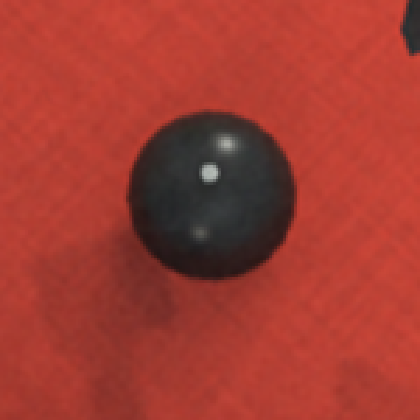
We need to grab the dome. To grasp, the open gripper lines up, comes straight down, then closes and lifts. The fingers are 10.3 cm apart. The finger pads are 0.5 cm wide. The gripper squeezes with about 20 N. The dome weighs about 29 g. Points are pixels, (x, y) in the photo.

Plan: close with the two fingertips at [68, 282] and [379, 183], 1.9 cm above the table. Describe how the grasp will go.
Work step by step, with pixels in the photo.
Way in: clear.
The fingers overlap it by 0.6 cm from their tips.
They meet a corner or a slope.
That's too steep for friction to hold.
Answer: It slips out of the fingers as they lift.
